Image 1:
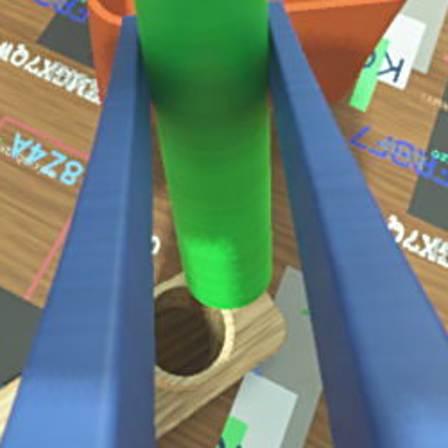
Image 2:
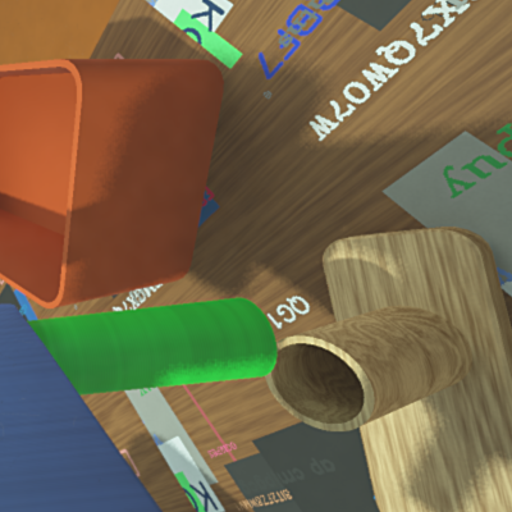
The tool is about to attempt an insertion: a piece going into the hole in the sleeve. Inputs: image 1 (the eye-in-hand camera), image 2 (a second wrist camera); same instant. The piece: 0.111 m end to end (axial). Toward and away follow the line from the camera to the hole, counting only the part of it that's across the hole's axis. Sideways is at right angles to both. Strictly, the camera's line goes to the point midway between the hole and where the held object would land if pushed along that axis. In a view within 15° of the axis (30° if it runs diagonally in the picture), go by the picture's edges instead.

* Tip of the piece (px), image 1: (227, 268)
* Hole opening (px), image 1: (184, 329)
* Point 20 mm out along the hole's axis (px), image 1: (189, 319)
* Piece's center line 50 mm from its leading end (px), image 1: (212, 121)
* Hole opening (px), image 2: (313, 382)
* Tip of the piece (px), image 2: (247, 336)
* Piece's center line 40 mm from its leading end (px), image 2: (93, 352)
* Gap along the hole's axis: 13.3 mm
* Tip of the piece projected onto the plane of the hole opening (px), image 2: (280, 326)
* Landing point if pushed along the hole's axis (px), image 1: (221, 279)
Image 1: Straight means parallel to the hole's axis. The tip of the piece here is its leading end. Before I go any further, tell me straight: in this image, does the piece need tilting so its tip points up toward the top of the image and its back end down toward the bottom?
Yes
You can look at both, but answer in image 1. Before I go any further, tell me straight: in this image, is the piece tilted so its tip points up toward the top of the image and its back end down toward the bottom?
No
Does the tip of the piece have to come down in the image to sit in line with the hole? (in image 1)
Yes
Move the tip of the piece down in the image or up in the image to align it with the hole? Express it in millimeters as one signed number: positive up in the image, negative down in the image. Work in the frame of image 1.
-12.0
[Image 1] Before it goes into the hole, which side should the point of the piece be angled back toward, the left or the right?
It should be angled back toward the left.
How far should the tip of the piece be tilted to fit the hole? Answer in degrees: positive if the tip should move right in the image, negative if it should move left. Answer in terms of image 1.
-9°
